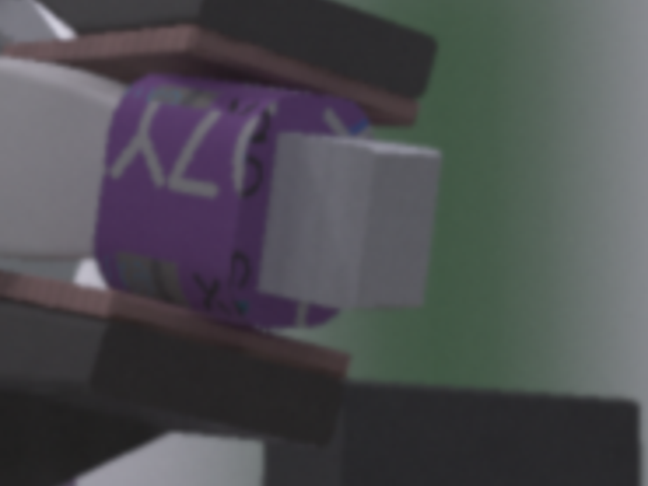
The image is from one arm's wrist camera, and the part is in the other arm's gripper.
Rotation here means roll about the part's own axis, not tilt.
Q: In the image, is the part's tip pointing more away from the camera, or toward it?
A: toward
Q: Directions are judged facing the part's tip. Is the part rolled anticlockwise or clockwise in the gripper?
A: anticlockwise
